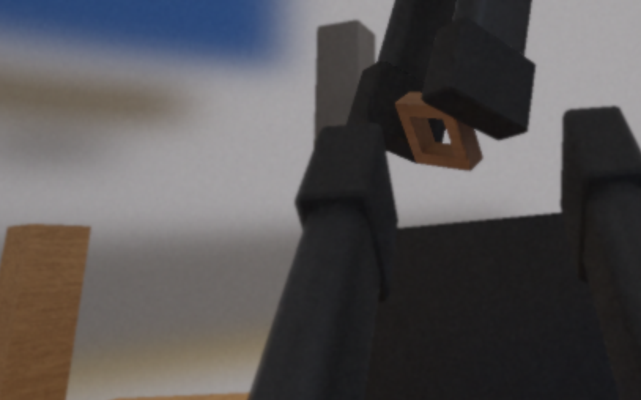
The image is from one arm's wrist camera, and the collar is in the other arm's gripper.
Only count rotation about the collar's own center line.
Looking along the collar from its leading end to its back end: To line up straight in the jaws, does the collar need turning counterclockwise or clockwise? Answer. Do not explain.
counterclockwise

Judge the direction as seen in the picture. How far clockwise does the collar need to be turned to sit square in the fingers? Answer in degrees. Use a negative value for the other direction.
-19

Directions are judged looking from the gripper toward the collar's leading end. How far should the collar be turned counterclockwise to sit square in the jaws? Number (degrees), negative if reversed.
-19

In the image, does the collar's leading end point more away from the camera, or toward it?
toward
